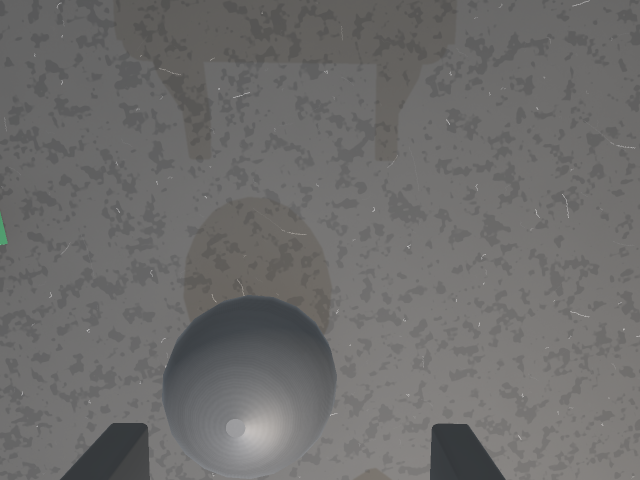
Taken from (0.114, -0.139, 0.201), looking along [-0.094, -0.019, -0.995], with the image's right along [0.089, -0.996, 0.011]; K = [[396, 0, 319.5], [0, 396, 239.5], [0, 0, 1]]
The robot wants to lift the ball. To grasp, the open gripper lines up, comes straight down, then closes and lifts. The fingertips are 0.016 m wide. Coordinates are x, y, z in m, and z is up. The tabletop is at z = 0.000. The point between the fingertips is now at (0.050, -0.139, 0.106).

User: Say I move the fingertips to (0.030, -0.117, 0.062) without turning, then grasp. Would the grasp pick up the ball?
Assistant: No

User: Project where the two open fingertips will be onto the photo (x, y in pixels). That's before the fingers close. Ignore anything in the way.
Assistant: (139, 425) and (332, 425)

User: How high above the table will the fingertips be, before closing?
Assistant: 0.062 m
